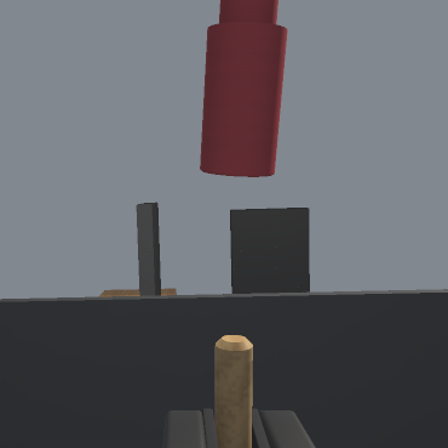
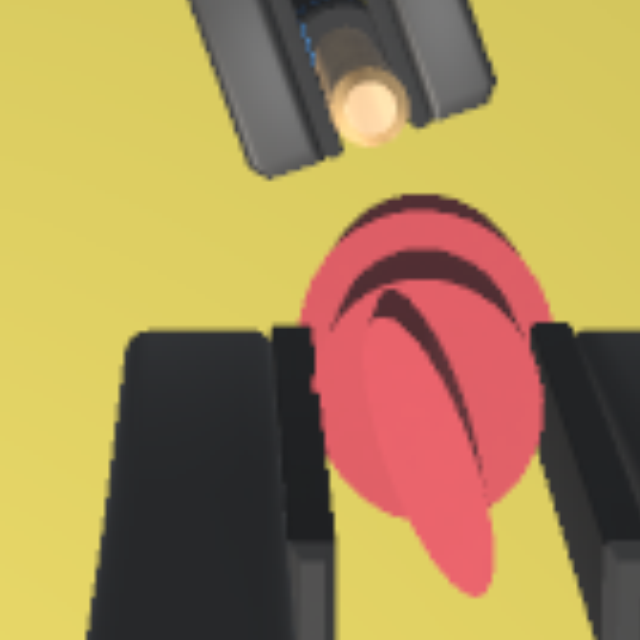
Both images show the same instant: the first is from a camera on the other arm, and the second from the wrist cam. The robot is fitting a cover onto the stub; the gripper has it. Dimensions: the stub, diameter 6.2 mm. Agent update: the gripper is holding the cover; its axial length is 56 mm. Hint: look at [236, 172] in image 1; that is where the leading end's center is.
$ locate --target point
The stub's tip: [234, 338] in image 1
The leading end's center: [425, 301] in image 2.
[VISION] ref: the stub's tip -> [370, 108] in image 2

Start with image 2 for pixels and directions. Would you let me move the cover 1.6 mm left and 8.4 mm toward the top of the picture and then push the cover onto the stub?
Not yet. Tilt the cover's rear end 5 deg right and 8 deg toward the bottom of the picture, pivoting on its leading end. Then make that move, and push it straight on.
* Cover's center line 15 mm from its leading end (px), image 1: [243, 83]
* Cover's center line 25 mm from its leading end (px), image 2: [426, 348]
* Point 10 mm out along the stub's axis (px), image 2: [379, 126]
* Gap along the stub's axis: 27.4 mm
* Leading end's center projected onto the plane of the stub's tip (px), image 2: [392, 218]
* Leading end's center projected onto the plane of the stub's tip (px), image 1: [235, 324]
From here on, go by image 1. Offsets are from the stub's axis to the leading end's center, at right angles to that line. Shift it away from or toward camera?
Toward
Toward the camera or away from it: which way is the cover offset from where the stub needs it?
Away
